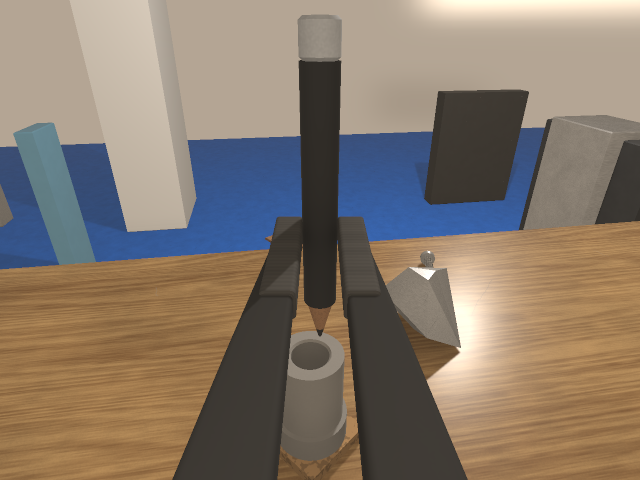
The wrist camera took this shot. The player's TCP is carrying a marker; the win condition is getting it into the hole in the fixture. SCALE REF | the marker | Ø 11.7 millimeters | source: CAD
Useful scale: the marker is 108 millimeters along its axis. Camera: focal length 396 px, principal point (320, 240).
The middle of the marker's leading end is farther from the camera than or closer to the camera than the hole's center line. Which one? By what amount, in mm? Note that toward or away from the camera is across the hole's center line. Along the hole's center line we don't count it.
closer, 5 mm
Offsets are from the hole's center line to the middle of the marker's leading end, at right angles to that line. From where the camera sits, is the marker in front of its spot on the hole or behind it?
in front
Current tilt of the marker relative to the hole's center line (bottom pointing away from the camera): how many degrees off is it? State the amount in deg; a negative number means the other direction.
0
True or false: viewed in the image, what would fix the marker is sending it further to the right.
False
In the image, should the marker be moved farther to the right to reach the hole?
No
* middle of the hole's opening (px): (310, 353)
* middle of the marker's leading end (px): (319, 335)
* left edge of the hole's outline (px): (290, 354)
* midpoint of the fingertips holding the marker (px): (319, 227)
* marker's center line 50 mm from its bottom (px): (319, 217)
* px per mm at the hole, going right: 2.4
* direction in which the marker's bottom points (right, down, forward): [0.00, 0.89, 0.46]
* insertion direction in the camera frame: [0.00, 0.89, 0.46]
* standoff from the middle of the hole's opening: 14 mm
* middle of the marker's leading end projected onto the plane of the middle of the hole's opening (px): (319, 362)
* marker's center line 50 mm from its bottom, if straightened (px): (319, 217)
